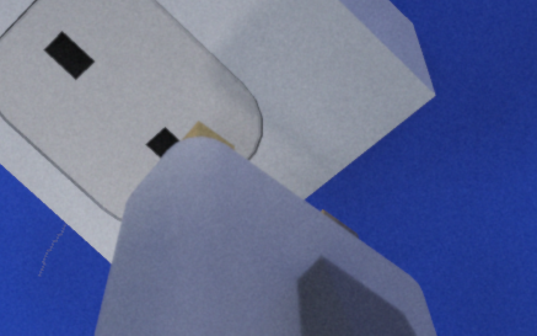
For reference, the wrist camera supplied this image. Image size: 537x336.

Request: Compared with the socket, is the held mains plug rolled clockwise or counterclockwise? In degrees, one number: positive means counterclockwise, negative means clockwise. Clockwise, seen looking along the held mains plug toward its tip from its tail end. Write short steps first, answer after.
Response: Across its tip, its midline runs from (189, 128) to (348, 240)
Matched to the socket, that would run from (197, 120) to (340, 248)
So it's rolled about 7° counterclockwise
So: 7

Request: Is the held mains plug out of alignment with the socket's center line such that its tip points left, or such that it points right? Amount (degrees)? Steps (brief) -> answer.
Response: Tip at (270, 185)
20 mm back along its center line: (276, 280)
If it were straight, that would be at (260, 279)
The difference has a component of 14.9 px right
At about 8.67 px/mm, that's 14.9 / 8.67 = 1.7 mm
Its tail end leans asin(1.7 / 20) = 5° that way, so its tip points left
So: Left, 5°

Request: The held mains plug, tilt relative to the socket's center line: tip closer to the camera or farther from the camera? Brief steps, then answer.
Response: Tip at (270, 185)
20 mm back along its center line: (276, 280)
If it were straight, that would be at (260, 279)
The difference has a component of 4.1 px closer to the camera
At about 7.21 px/mm, that's 4.1 / 7.21 = 0.6 mm
Its tail end leans asin(0.6 / 20) = 2° that way, so its tip points farther from the camera
So: Farther

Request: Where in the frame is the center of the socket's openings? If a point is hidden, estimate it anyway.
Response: (120, 103)

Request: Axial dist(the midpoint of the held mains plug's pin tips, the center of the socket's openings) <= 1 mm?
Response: No

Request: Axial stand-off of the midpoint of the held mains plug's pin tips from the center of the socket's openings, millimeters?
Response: 11.9 mm

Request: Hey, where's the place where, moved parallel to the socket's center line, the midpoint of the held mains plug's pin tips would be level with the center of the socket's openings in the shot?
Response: (274, 143)

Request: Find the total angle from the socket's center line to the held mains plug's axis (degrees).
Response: 5°
